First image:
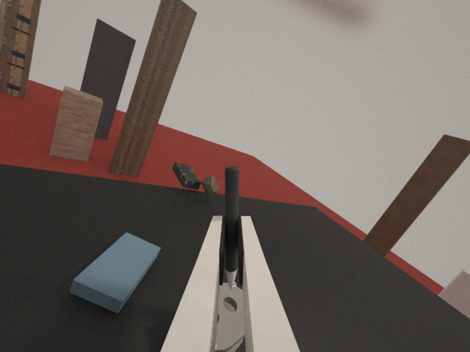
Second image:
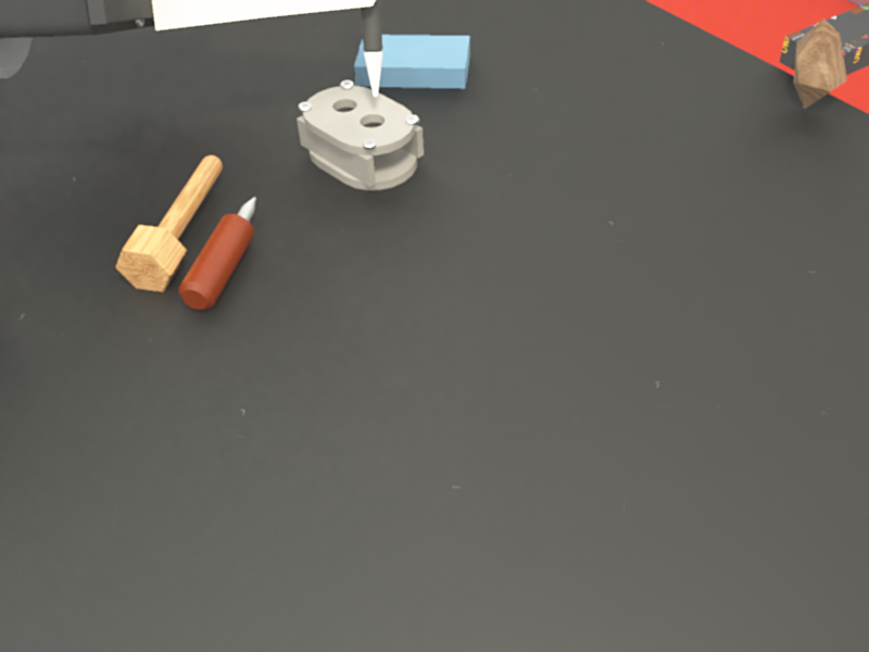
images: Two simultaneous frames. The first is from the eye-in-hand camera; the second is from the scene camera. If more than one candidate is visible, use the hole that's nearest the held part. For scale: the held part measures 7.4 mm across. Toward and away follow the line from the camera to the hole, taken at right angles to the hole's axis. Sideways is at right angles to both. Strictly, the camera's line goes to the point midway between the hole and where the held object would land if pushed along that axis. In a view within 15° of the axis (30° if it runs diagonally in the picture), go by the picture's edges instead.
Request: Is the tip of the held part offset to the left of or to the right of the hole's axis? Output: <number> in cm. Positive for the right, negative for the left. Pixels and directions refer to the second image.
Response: +0.22

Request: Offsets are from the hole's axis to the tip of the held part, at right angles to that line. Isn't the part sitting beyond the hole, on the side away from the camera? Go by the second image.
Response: Yes

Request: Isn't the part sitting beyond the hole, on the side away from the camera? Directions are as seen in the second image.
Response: Yes

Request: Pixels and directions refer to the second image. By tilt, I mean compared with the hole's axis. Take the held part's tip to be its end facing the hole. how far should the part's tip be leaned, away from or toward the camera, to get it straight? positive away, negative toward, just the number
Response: +25°

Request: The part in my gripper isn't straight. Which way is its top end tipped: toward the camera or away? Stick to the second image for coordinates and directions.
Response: Away from the camera.

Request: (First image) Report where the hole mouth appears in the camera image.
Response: (230, 304)

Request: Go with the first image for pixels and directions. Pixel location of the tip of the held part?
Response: (231, 289)

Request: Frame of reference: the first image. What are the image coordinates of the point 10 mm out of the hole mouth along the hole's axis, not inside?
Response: (237, 293)

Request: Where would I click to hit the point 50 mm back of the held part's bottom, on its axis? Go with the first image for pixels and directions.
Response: (231, 219)

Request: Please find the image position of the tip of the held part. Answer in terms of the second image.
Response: (375, 95)

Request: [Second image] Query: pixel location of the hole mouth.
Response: (372, 120)

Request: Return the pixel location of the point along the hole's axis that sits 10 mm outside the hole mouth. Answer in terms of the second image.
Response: (370, 98)

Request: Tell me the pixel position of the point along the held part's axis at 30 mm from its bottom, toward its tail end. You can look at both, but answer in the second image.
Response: (371, 15)

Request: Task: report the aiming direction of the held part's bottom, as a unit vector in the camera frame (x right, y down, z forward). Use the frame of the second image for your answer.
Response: [0.03, 0.94, 0.34]

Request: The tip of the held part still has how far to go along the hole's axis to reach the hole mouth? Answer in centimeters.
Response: 0.90 cm

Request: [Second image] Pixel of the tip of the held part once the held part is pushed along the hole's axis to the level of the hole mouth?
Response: (377, 115)

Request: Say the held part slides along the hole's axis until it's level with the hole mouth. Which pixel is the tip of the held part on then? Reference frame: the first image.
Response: (225, 299)

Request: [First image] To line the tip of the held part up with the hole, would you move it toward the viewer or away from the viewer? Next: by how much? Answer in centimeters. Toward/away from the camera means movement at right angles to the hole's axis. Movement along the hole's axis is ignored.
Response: toward, 0.01 cm
